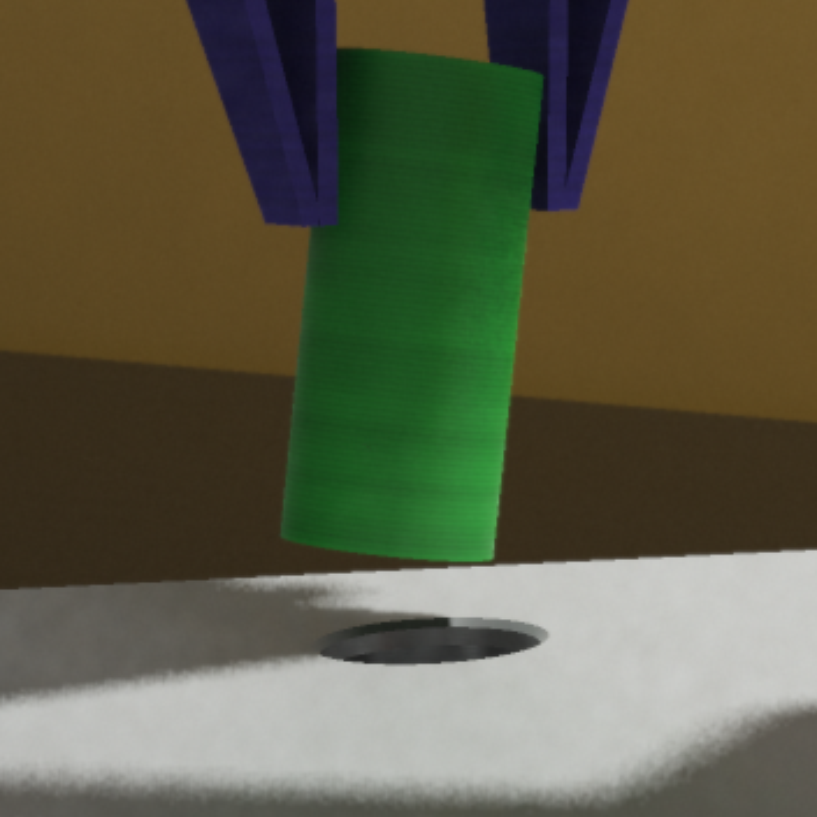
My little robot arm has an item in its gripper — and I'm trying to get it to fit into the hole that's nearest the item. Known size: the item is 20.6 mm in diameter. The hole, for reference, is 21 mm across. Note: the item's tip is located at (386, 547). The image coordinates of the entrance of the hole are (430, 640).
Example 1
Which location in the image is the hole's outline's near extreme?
(432, 662)

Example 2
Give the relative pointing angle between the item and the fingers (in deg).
10

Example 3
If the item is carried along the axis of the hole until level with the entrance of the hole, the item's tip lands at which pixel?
(391, 629)

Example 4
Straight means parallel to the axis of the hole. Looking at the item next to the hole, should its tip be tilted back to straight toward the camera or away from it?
Its tip should be tilted back away from the camera.

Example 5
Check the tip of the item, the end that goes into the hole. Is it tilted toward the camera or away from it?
Toward the camera

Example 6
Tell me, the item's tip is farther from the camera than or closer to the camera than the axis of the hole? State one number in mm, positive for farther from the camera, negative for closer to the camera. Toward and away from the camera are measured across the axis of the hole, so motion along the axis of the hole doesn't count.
6.6

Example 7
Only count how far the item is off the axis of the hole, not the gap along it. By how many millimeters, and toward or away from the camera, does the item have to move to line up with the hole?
6.6 mm toward the camera.

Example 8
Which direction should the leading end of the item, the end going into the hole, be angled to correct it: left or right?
right
